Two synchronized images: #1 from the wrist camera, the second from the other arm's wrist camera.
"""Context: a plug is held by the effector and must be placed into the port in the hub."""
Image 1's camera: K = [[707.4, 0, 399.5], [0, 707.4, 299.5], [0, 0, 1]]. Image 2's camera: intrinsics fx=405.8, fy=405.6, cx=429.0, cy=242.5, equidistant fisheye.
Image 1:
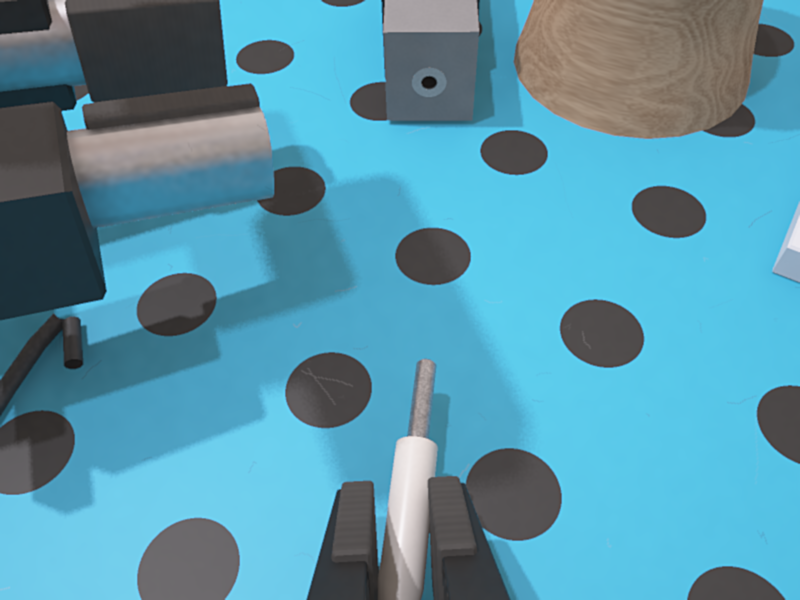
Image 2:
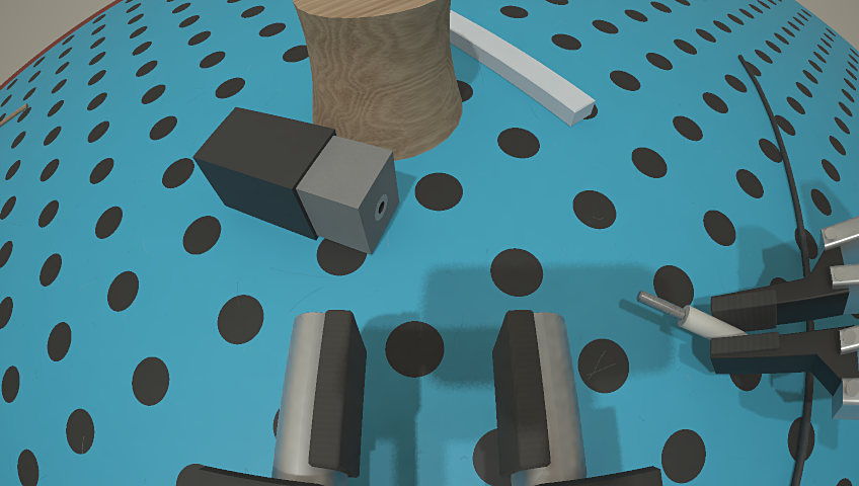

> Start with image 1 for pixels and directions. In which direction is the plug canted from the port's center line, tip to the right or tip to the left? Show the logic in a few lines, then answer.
Tip at (426, 362)
30 mm back along its center line: (409, 510)
If it were straight, that would be at (426, 511)
The difference has a component of 17.3 px to the left
At about 5.83 px/mm, that's 17.3 / 5.83 = 3.0 mm
Its back end leans asin(3.0 / 30) = 6° that way, so its tip points to the right
So: right

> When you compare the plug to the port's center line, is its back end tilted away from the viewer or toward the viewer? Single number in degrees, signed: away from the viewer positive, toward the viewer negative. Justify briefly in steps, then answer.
If it were straight, the plug would be seen about 58° from end-on
It's seen about 58° from end-on
Its back end leans 58 - 58 = 0°
So: 0

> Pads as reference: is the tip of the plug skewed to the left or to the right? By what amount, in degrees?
right, 10 degrees
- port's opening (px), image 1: (429, 82)
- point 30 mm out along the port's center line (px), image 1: (429, 156)
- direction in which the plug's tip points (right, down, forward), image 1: [0.12, -0.79, 0.60]
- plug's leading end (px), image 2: (638, 295)
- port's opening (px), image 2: (381, 207)
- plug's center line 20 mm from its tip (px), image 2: (688, 317)
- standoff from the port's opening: 90.0 mm
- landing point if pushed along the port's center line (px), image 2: (380, 209)
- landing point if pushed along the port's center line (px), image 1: (426, 82)
